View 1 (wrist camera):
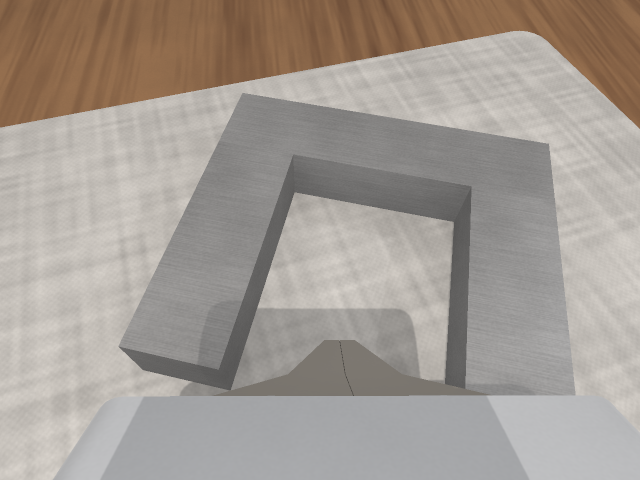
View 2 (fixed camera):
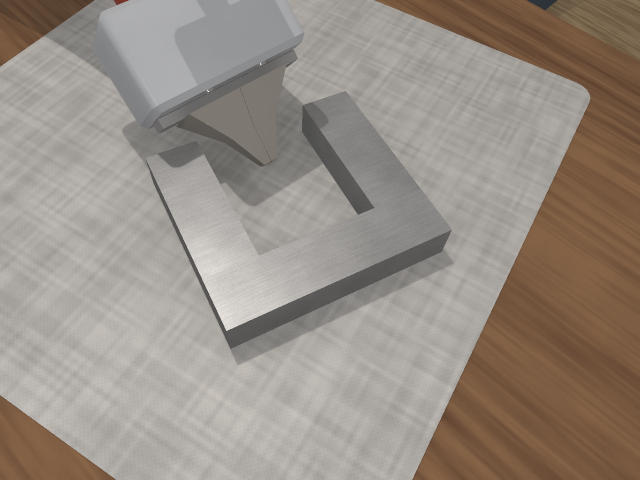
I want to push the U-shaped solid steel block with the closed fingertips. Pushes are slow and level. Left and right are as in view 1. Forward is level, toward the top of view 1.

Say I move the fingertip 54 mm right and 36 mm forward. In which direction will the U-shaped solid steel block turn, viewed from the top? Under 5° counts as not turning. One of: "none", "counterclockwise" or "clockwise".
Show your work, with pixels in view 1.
The push goes from (339, 348) to (483, 253).
In view 1, it goes mostly right.
The center of mass is at (369, 224). Projected to the push's height, it's at (368, 232).
The push's line passes below the center of mass.
Pushing right, below the center of mass, turns it counterclockwise.
Answer: counterclockwise
